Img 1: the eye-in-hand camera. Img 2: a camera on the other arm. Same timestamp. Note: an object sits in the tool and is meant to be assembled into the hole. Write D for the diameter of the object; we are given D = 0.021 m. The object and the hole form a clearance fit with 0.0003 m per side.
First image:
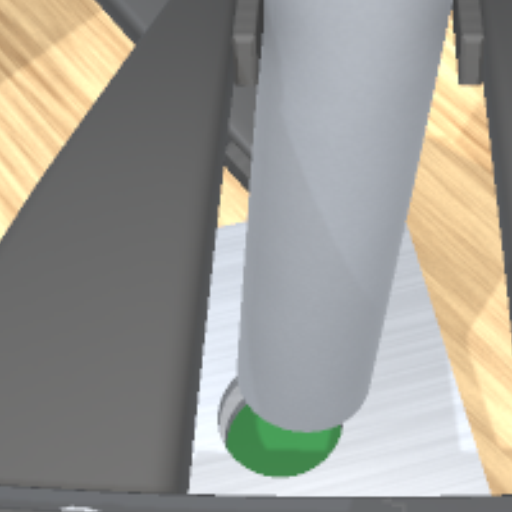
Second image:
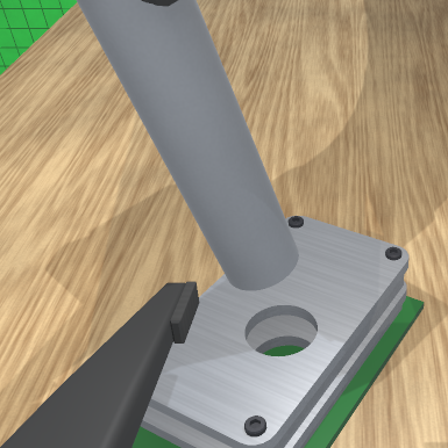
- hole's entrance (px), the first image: (280, 417)
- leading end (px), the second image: (262, 262)
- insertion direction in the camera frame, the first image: [0.00, 0.59, 0.81]
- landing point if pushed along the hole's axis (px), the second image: (270, 322)
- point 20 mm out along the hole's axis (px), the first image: (274, 381)
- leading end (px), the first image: (303, 373)
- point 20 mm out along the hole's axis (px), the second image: (275, 278)
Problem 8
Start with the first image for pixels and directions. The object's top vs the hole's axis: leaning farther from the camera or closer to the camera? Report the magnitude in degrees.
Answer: farther, 12°
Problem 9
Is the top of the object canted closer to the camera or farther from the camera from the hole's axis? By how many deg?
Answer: farther, 12°
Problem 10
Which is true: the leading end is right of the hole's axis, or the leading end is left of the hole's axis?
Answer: right
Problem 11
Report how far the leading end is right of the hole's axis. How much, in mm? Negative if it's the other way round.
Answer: 5
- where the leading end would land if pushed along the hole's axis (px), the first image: (308, 416)
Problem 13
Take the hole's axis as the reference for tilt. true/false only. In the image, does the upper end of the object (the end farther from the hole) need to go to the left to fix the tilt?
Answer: true
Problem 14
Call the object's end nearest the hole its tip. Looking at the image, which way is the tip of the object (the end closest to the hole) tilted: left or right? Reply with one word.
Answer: left
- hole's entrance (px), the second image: (281, 329)
